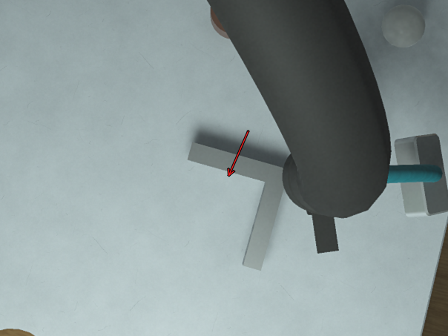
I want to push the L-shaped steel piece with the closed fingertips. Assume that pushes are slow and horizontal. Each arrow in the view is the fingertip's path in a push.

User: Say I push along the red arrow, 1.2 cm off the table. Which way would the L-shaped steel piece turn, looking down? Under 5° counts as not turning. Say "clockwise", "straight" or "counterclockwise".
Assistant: counterclockwise

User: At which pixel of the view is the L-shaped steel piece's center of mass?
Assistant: (249, 192)

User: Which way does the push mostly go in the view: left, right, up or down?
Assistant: down
